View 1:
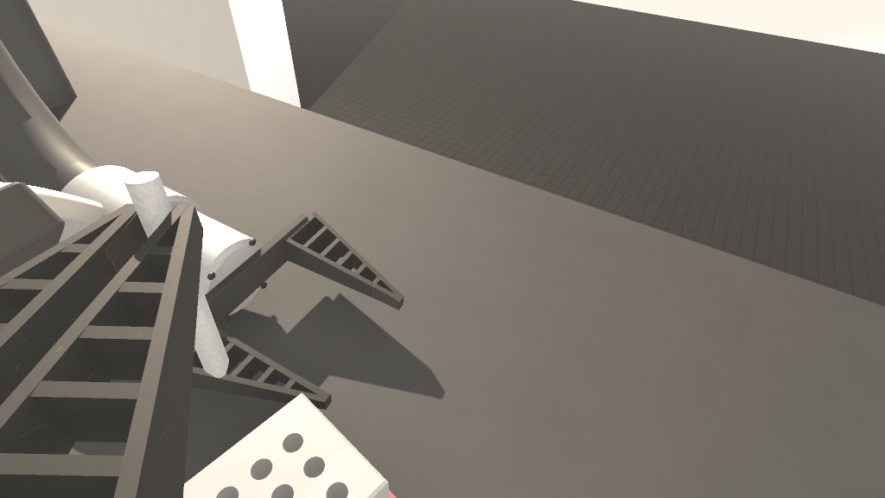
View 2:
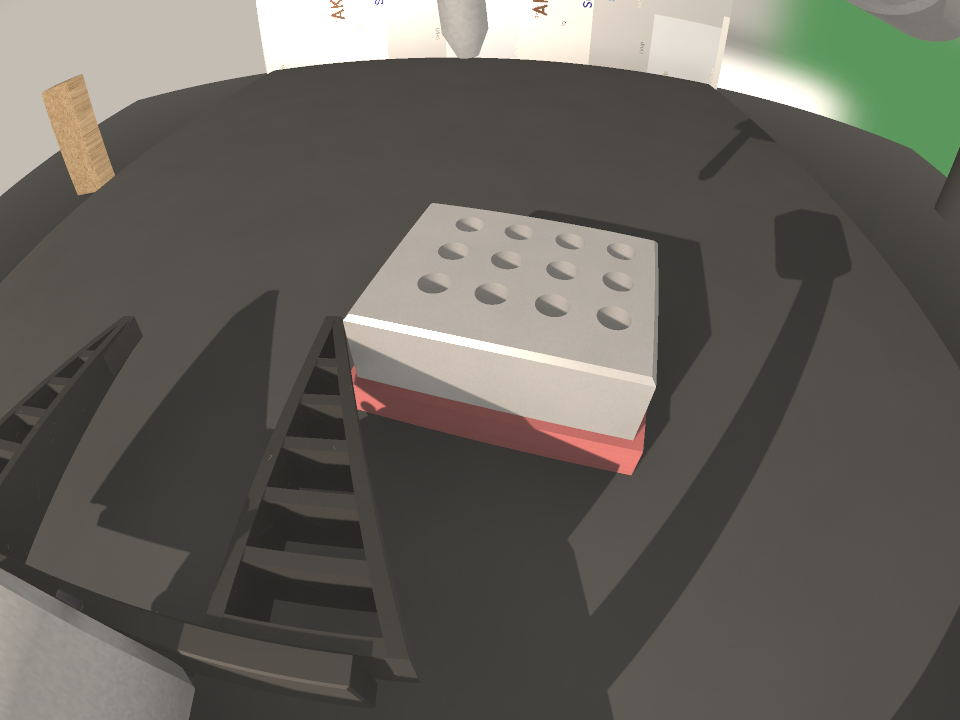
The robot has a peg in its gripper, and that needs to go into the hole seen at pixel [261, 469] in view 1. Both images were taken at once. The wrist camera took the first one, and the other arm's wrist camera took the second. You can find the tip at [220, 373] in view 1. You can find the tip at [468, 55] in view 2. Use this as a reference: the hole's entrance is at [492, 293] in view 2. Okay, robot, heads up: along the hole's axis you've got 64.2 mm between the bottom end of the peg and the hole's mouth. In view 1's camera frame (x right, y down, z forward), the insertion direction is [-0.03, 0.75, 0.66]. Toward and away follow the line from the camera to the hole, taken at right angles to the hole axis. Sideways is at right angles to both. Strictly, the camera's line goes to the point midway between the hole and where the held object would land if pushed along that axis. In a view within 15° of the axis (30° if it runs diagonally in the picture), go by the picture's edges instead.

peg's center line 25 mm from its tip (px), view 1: [200, 324]
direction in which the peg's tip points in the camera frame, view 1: [0.00, 0.83, 0.56]
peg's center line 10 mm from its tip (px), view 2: [462, 6]
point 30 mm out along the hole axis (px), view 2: [494, 194]
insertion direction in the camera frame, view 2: [-0.01, 0.69, 0.72]
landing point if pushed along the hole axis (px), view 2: [470, 308]
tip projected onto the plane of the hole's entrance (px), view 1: [259, 451]

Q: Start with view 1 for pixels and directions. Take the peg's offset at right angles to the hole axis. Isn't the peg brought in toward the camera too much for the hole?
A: No

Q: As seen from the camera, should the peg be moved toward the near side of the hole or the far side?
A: near

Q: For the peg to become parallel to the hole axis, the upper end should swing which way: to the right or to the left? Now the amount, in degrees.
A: left, 3.3°

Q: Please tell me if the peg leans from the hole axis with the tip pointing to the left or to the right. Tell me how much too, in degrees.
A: left, 3.3°

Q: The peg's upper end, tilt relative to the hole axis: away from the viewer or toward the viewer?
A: away

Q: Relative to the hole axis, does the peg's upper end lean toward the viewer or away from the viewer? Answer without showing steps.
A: away

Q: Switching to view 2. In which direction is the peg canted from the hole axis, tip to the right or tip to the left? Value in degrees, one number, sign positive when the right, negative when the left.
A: 6.1

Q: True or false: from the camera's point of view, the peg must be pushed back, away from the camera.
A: True

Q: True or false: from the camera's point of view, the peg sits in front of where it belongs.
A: True
